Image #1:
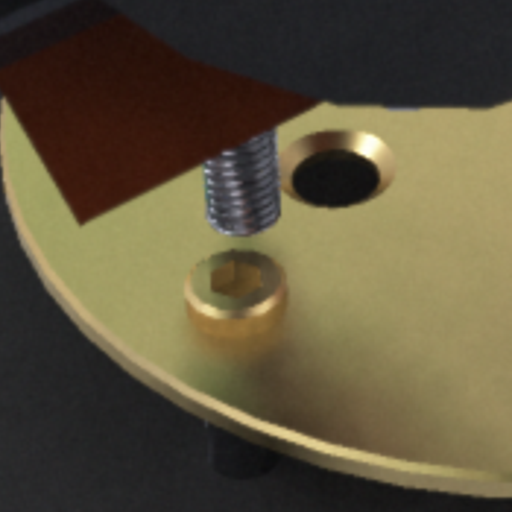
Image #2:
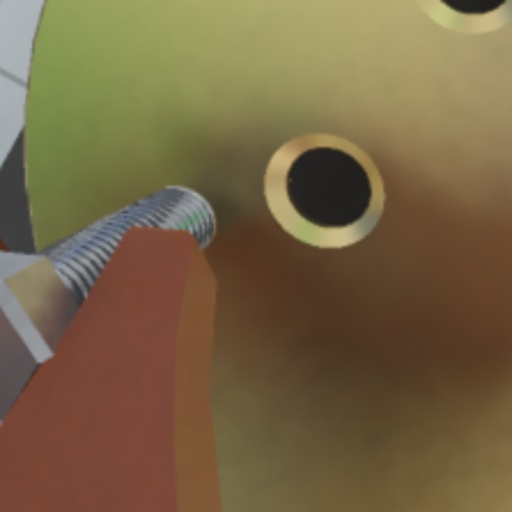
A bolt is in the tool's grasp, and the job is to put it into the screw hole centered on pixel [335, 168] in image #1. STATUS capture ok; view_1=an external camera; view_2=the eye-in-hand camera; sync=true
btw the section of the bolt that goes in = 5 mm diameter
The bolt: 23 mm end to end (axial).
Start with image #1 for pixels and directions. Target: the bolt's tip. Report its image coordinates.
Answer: [244, 214]
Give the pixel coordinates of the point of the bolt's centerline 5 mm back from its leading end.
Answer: [240, 154]
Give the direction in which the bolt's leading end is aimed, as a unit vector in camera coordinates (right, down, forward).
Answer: [-0.01, 0.86, 0.52]
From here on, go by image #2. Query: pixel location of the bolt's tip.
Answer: [181, 219]
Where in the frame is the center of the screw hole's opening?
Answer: [324, 191]
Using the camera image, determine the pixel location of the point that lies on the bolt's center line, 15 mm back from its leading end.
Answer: [50, 297]
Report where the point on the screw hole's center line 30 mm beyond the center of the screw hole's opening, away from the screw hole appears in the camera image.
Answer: [89, 377]
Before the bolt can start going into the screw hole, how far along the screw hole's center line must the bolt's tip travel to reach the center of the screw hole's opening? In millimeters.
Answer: 2.3 mm
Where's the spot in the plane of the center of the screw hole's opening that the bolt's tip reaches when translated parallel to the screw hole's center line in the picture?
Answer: [196, 210]
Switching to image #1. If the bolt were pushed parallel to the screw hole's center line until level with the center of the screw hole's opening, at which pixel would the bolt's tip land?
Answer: [245, 241]
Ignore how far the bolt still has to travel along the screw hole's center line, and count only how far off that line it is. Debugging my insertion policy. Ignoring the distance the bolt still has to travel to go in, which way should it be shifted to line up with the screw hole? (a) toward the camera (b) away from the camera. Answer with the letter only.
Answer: b
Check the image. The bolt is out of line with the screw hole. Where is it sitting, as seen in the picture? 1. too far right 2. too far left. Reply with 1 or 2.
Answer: 2
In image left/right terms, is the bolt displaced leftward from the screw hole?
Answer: Yes
